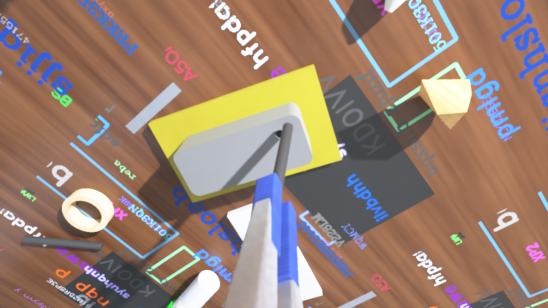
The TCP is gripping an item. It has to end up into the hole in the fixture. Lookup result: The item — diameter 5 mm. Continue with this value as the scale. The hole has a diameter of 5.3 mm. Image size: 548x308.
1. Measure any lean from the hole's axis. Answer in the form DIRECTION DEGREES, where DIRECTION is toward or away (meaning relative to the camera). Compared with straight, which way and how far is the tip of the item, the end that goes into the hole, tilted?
toward 16
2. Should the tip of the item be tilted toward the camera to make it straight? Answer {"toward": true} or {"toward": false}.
{"toward": false}
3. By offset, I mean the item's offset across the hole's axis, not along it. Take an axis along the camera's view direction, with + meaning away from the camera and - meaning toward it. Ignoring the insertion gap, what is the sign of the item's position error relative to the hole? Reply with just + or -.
-
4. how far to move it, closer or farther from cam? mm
farther, 5.9 mm
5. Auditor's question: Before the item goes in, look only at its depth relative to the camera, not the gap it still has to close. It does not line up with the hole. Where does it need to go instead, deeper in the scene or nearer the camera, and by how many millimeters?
Deeper in the scene, 5.9 mm
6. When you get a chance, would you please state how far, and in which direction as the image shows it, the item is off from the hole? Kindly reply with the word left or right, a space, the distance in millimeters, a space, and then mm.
right 3.9 mm
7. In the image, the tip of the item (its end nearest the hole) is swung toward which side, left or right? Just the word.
right
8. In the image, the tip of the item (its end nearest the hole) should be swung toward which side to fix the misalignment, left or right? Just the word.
left
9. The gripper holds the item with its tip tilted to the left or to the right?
The tip is tilted to the right.
